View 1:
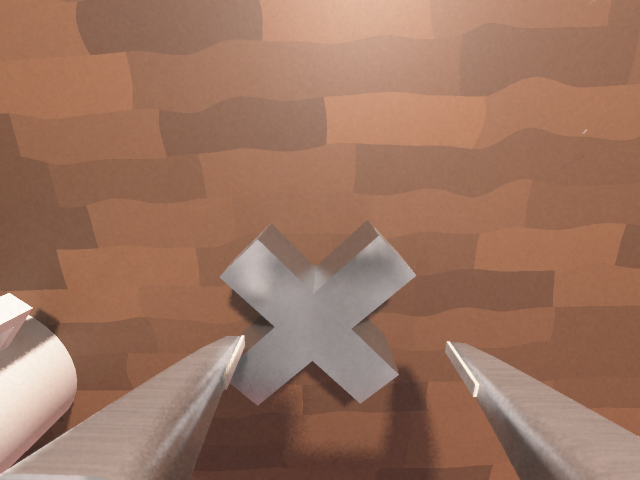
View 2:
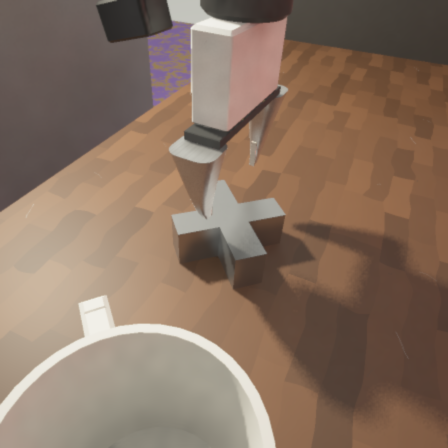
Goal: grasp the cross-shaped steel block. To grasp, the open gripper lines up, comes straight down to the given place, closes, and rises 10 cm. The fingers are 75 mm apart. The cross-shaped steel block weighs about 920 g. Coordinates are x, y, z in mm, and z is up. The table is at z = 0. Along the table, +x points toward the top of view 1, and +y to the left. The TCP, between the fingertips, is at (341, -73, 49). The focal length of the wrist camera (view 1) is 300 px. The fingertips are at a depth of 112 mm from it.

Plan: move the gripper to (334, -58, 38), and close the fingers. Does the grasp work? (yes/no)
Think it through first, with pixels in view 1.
Open fingertips: (218, 339) and (398, 344)
Their height above the table: 38 mm
Way in: clear.
Between the pads: nothing. They close 6 mm short of it.
Answer: no
